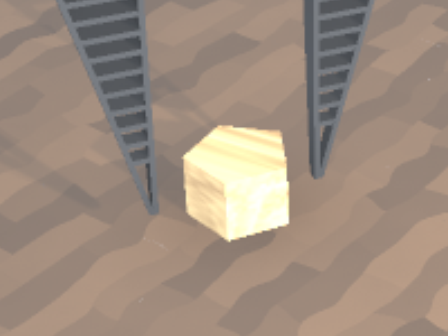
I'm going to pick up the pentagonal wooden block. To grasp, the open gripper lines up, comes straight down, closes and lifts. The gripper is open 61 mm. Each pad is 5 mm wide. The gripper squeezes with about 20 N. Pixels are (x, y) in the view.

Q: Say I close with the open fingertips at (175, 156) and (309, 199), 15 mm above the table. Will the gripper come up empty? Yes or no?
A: No
